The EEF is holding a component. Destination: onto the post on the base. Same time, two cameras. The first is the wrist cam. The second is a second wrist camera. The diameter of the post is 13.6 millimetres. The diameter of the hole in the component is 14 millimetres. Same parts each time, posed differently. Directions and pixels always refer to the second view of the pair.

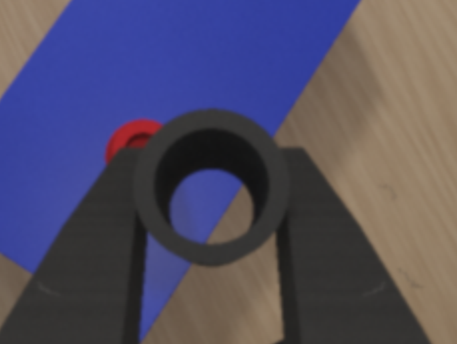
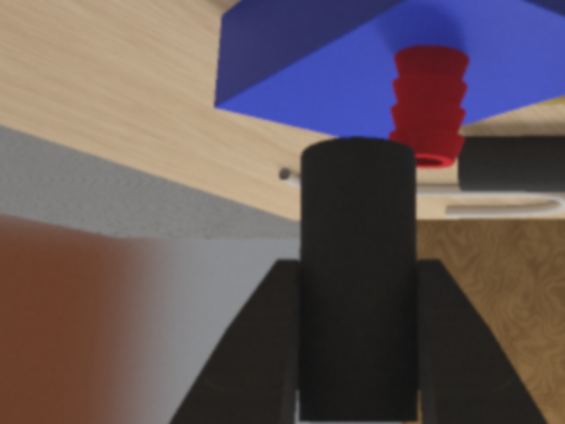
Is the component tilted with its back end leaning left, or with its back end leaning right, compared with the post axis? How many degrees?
Right, 4°
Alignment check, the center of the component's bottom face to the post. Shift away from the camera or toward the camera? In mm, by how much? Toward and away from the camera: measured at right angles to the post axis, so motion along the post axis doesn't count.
Away, 11 mm
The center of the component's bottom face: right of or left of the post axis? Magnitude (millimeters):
Left, 11 mm
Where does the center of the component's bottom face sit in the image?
(358, 154)
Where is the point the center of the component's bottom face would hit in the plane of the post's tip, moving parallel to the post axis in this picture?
(359, 142)

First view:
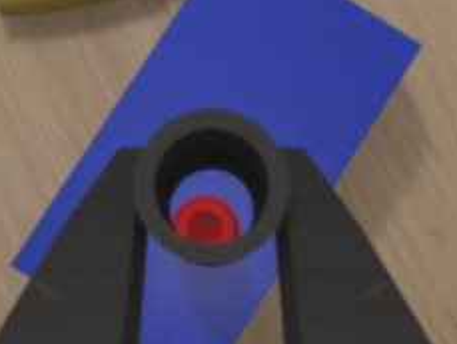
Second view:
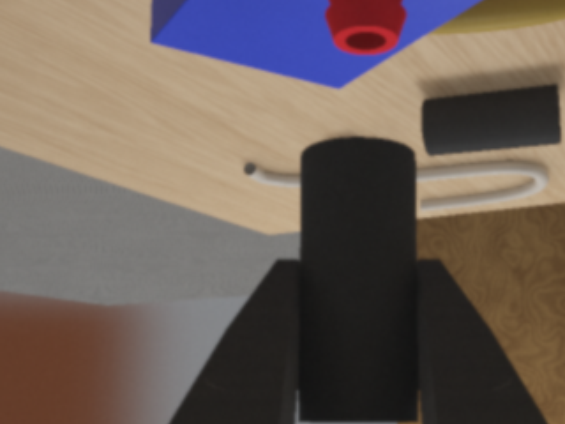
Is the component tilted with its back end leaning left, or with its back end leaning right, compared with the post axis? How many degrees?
0°
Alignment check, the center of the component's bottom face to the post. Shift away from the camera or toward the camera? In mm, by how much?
Toward, 2 mm
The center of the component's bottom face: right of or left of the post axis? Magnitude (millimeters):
Left, 1 mm
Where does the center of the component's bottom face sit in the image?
(358, 154)
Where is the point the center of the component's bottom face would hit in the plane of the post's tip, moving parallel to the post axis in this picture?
(358, 46)
